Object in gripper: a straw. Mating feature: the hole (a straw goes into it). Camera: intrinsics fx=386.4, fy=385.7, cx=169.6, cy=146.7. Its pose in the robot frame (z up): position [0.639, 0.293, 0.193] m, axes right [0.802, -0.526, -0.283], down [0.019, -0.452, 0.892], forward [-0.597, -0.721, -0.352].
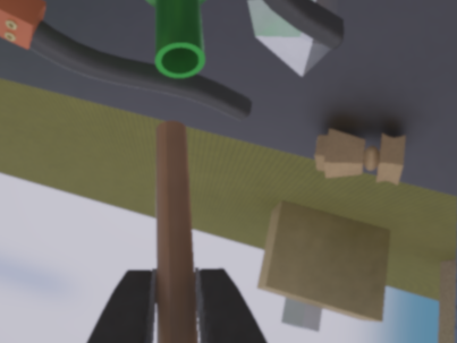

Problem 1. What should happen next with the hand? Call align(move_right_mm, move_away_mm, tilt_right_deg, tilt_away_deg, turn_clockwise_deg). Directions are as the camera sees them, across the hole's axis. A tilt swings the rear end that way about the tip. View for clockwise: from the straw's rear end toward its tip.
align(3.4, 2.0, 0, 2, 0)
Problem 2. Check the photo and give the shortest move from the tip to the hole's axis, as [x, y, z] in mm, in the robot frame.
[1.8, -3.4, -0.7]
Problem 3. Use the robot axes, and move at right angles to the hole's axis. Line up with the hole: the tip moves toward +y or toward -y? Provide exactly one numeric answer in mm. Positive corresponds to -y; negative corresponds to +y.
3.4
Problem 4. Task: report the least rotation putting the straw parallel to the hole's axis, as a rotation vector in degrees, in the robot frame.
[2, -1, -1]
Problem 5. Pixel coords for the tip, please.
(171, 129)
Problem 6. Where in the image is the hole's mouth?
(180, 61)
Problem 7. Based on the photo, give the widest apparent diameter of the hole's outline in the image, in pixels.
38
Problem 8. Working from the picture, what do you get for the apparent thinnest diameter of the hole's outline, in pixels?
27
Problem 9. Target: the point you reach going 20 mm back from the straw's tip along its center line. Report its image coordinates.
(173, 194)
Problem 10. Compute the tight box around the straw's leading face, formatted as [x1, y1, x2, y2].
[155, 120, 186, 138]
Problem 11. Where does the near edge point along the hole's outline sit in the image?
(179, 47)
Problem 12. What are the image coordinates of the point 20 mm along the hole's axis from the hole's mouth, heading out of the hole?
(182, 111)
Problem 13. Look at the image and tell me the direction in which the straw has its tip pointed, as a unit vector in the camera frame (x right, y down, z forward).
[-0.02, -0.84, 0.55]
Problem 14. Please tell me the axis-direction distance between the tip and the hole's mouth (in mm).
27.8
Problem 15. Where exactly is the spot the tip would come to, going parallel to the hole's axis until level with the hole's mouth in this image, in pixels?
(169, 57)
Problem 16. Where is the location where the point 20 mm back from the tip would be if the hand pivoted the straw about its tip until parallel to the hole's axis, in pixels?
(172, 195)
